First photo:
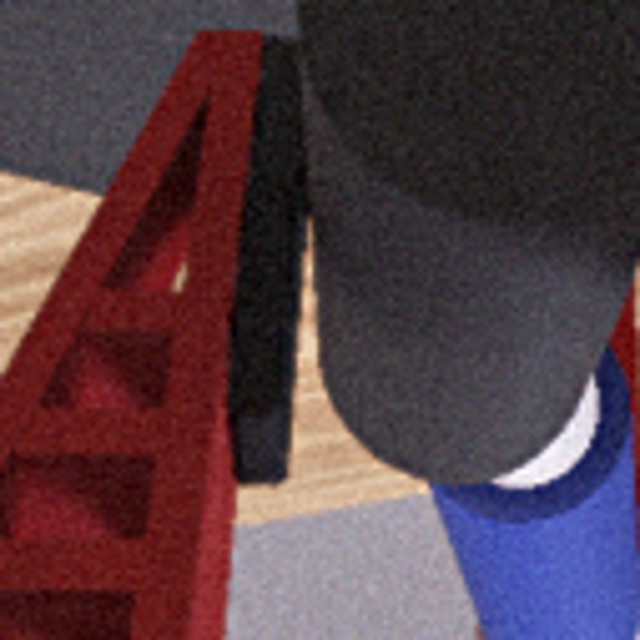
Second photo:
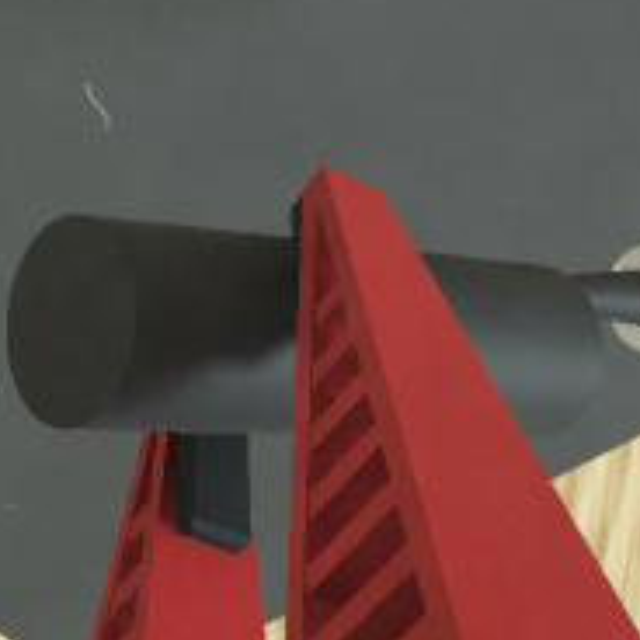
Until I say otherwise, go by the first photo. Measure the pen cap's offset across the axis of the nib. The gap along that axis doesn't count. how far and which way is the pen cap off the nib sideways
2.4 mm left
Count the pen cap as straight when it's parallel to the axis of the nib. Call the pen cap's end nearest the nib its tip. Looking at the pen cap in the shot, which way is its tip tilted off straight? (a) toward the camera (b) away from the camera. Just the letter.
b
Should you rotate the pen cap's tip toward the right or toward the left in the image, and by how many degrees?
Toward the right, 6°
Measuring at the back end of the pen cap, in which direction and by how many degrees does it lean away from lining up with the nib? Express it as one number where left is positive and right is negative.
-6°
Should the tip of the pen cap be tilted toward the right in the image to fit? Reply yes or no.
yes
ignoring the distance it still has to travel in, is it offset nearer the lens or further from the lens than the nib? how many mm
nearer the lens, 3.9 mm
